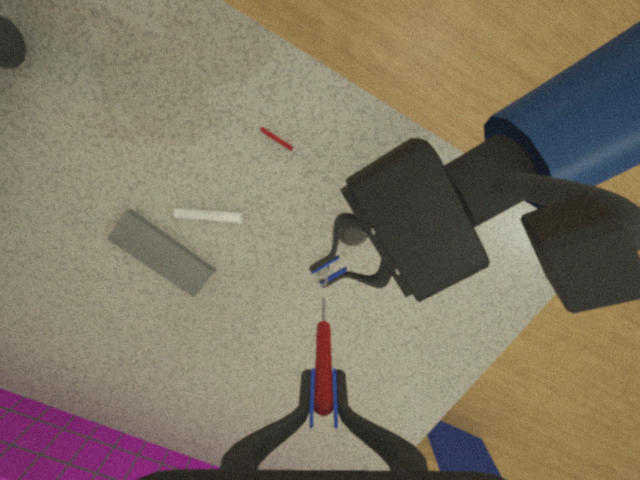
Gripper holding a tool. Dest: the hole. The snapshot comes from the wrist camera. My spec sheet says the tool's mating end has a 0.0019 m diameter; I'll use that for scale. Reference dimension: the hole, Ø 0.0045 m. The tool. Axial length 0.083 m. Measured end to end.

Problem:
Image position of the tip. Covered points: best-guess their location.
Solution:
(323, 297)
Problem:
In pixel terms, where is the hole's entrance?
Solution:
(321, 281)
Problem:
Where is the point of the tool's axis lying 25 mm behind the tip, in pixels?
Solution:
(323, 320)
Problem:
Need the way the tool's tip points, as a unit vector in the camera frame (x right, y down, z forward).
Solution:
[0.01, -0.34, 0.94]
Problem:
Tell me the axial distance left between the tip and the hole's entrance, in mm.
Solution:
28.0
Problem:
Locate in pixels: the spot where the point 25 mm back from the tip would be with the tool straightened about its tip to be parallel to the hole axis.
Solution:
(323, 320)
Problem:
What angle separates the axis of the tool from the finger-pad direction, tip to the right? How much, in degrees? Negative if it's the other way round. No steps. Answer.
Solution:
0
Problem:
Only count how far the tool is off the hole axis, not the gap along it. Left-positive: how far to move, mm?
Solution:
1.5 mm
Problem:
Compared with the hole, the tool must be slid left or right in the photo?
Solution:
Left
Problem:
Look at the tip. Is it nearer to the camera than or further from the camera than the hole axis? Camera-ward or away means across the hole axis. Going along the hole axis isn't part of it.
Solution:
Nearer
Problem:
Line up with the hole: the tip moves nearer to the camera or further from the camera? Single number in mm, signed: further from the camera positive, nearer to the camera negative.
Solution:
3.5
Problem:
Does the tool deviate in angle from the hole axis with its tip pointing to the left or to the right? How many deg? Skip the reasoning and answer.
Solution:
0°
